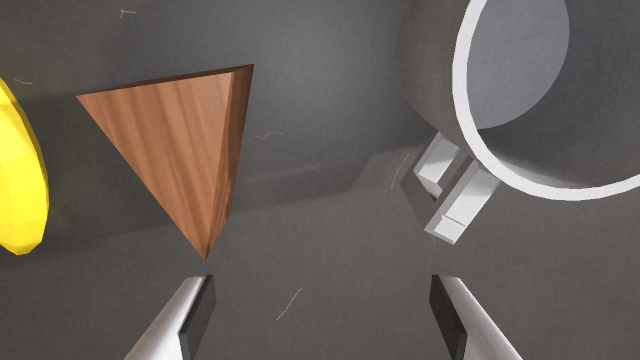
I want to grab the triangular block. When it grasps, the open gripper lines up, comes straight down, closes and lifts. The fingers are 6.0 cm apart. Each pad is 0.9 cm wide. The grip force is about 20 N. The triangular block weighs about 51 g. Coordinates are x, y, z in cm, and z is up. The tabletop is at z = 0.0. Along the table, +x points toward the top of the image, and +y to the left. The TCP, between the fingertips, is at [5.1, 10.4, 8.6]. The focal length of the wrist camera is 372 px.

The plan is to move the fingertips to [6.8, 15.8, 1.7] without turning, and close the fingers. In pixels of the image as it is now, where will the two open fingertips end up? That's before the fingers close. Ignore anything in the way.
[129, 155] and [266, 155]

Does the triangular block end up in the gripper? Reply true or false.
true
